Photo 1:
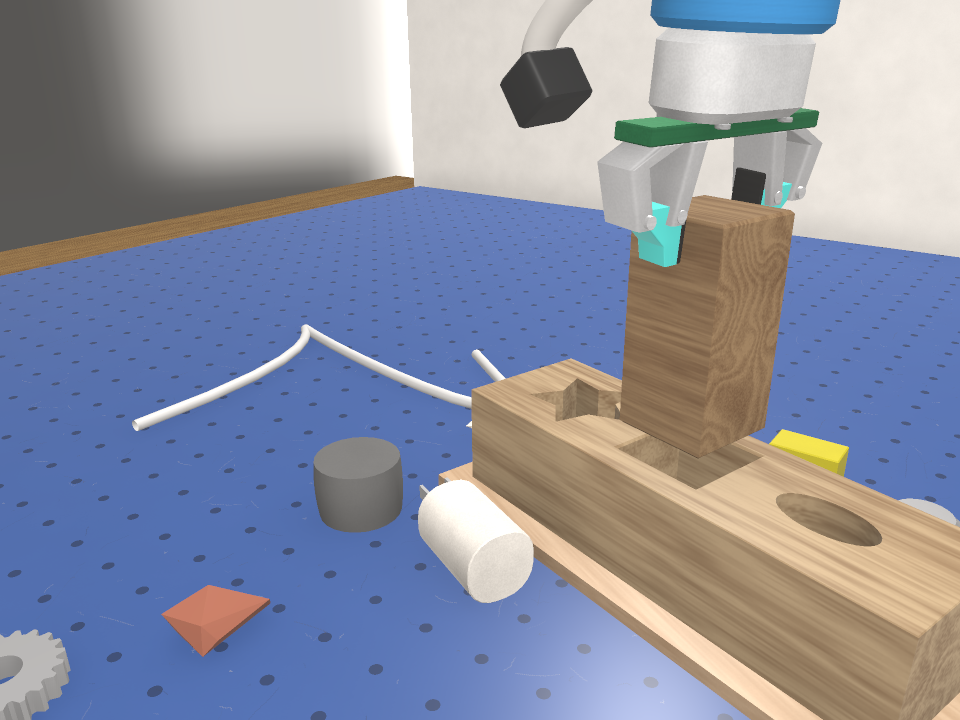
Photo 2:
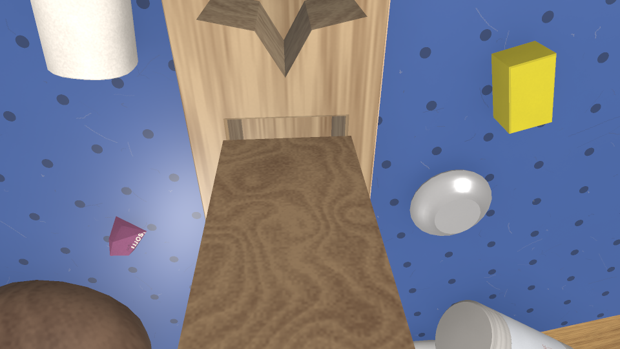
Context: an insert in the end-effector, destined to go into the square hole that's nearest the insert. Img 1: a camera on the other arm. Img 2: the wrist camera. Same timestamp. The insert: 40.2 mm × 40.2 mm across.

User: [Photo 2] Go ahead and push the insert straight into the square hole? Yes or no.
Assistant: Yes. It's lined up and straight, so slide it straight in.
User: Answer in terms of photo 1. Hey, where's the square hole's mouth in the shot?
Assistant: [688, 451]
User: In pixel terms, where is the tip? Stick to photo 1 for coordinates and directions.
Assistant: [691, 426]
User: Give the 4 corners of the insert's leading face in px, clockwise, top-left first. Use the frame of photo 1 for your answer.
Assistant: [623, 422], [684, 398], [759, 430], [698, 458]
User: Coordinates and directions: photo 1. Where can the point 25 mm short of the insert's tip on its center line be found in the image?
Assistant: [696, 368]
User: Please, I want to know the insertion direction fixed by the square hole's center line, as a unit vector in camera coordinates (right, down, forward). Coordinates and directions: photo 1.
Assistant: [0.01, 0.93, 0.38]
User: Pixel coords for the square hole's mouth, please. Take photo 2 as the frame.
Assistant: [289, 168]
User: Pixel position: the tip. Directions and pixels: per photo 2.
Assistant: [289, 187]
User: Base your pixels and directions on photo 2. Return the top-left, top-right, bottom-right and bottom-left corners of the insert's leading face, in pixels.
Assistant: [227, 141], [346, 137], [341, 225], [240, 230]
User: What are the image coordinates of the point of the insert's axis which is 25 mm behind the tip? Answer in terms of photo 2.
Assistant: [291, 237]
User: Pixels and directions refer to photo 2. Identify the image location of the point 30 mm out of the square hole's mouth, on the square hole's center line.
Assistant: [291, 222]
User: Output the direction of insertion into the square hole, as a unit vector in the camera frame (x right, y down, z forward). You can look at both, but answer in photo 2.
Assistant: [-0.07, -0.57, 0.82]
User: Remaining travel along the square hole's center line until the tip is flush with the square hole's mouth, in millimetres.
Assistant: 11.4 mm
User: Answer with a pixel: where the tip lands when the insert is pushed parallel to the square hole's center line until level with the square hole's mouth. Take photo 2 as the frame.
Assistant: [289, 168]
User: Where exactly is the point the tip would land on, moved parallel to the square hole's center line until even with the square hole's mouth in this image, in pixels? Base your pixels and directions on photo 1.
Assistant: [688, 451]
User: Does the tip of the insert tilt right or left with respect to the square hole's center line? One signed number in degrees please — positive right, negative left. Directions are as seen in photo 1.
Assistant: 0
